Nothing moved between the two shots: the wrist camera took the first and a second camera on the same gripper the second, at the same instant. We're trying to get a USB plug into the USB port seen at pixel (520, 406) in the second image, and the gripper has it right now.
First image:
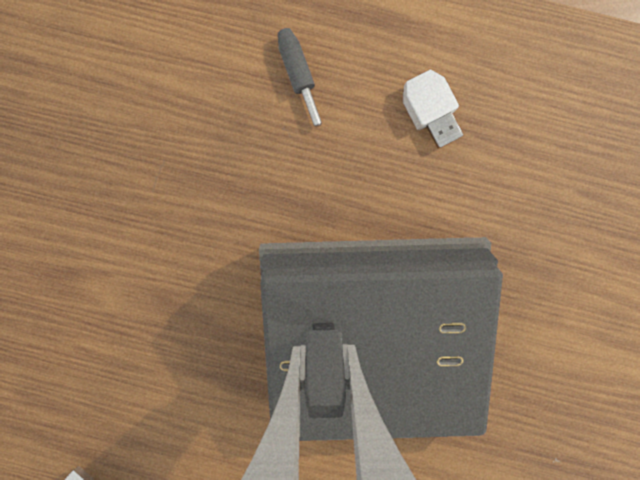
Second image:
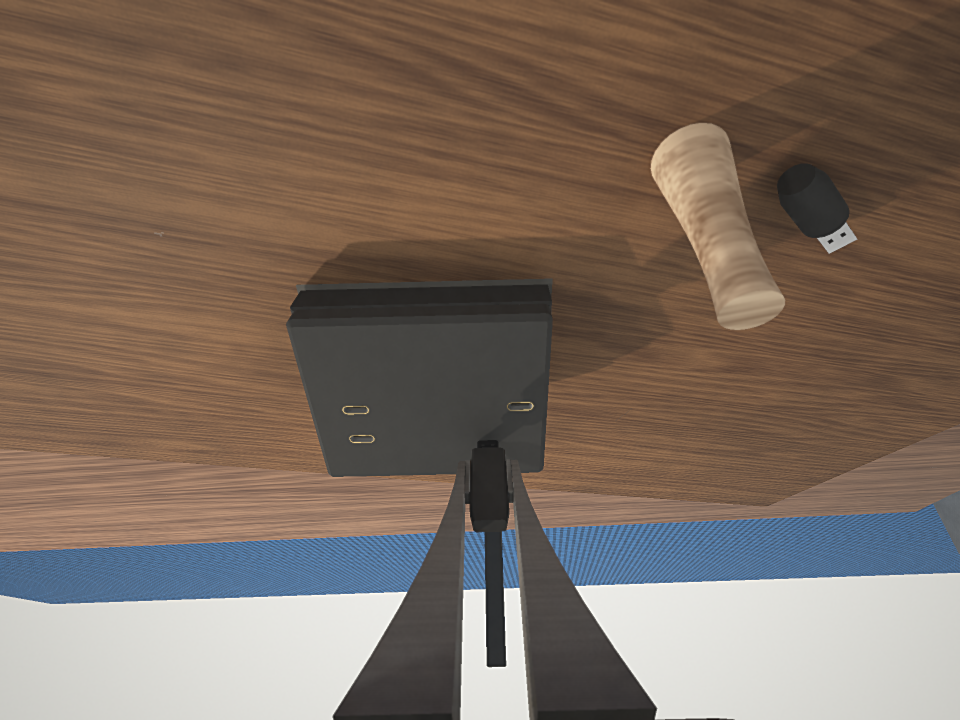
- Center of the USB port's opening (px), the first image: [292, 365]
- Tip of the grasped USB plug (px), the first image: [323, 325]
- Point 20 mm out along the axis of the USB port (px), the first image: [290, 398]
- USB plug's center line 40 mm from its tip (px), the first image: [325, 404]
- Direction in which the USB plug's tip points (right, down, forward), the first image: [-0.01, -0.46, 0.89]
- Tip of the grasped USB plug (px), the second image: [487, 442]
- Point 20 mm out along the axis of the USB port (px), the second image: [524, 444]
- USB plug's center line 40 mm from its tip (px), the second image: [489, 518]
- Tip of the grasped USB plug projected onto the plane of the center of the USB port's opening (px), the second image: [487, 441]
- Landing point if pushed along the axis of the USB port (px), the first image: [323, 324]
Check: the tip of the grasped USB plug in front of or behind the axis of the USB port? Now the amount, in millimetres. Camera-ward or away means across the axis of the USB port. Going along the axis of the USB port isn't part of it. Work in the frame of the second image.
Behind, 17.0 mm
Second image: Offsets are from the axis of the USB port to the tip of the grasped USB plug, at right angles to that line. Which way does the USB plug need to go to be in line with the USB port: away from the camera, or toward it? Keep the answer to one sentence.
It needs to go toward the camera.
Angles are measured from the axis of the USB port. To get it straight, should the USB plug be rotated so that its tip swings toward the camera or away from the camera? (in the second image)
Toward the camera
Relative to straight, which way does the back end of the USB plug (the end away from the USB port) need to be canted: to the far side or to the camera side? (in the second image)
Far side
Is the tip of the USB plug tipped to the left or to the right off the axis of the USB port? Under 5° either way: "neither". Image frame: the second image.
neither
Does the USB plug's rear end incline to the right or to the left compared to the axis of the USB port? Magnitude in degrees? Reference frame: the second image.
Right, 0.6°
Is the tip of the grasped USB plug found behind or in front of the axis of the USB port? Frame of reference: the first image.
In front
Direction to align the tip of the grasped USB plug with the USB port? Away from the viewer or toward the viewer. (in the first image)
Away
